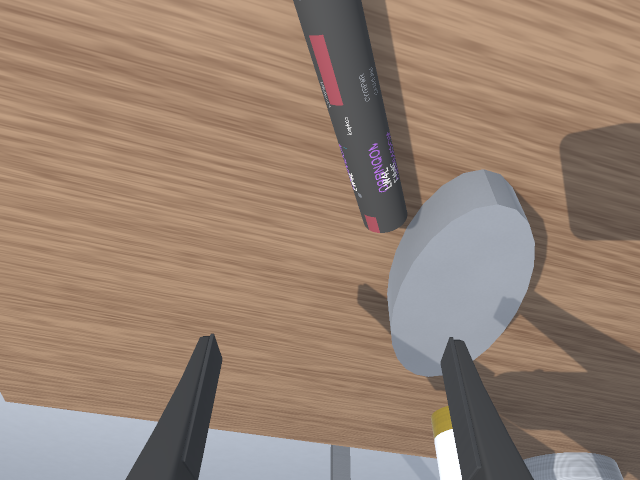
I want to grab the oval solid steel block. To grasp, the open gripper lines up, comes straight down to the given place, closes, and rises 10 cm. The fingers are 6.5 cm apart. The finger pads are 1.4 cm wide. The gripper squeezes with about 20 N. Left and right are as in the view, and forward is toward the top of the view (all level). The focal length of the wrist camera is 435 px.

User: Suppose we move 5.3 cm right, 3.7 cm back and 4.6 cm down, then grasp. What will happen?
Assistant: It's held firmly, and lifts cleanly.

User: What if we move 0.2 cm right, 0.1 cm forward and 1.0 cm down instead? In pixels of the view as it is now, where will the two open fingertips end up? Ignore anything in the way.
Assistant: (231, 316) and (446, 319)

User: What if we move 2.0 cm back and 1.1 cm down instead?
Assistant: (234, 348) and (426, 351)

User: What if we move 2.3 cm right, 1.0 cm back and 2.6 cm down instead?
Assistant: (302, 296) and (491, 298)

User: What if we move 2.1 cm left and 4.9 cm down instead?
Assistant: (186, 229) and (362, 230)

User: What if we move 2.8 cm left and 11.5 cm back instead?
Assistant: (200, 472) and (336, 475)

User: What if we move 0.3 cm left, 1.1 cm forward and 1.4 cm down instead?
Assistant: (212, 286) and (434, 288)

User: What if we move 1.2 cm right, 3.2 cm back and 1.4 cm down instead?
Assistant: (272, 358) and (452, 361)

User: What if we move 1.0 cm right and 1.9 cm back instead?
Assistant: (260, 377) and (464, 380)
